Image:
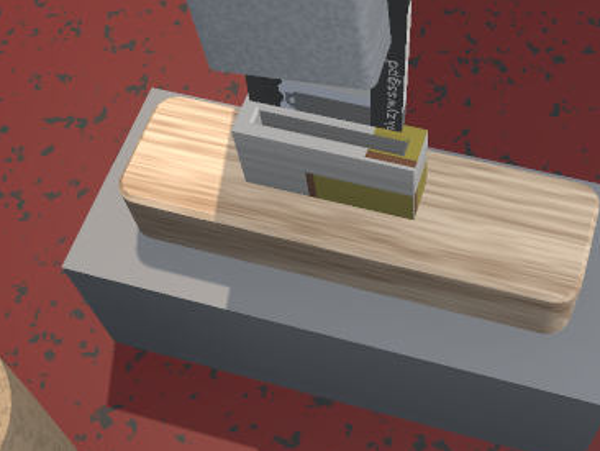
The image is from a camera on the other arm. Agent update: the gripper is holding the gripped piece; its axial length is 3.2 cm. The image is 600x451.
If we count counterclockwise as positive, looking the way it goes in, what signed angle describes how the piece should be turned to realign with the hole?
-2°

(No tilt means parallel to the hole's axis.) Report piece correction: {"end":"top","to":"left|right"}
{"end":"top","to":"left"}

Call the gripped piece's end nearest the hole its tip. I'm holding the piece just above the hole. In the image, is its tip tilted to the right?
No

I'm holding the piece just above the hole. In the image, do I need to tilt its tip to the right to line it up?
Yes
